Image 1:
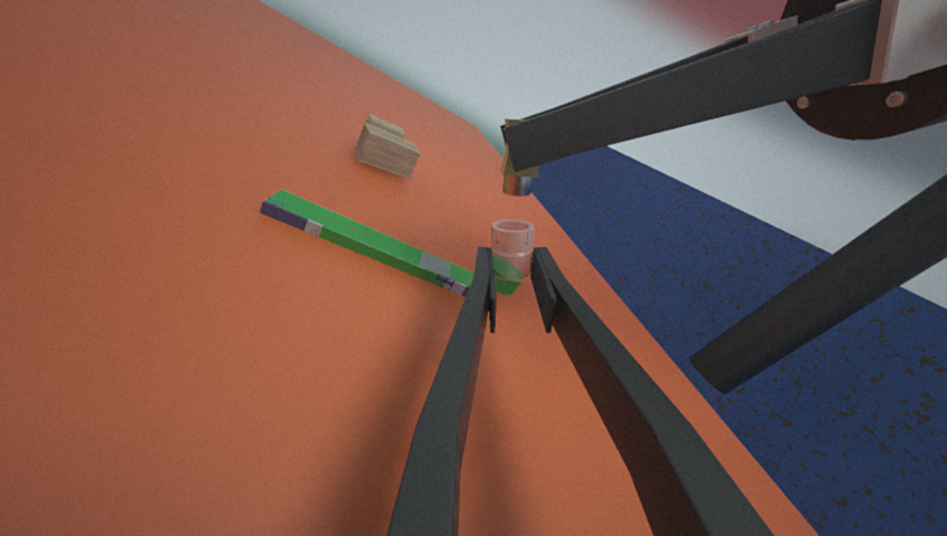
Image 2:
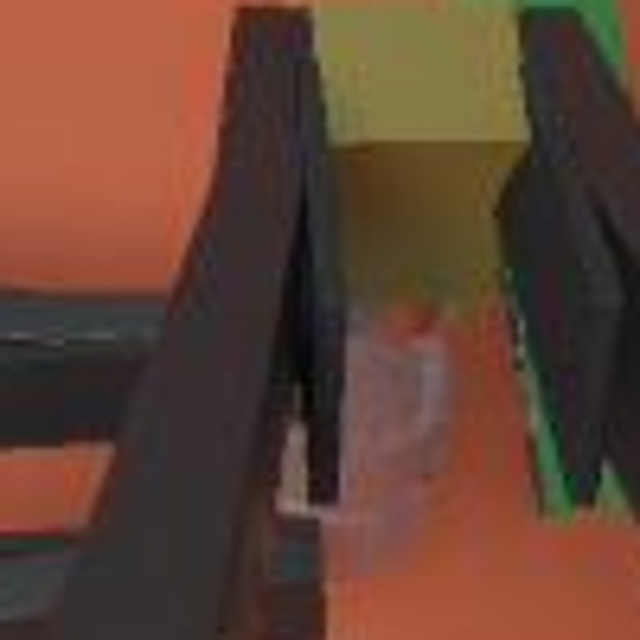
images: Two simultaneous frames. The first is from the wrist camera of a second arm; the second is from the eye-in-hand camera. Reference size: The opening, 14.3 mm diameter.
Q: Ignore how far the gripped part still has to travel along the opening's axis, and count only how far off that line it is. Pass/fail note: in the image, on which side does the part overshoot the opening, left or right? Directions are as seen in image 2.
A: Right

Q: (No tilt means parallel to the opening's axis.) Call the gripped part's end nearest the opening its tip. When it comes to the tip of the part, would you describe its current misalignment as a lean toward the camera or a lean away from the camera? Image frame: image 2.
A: Away
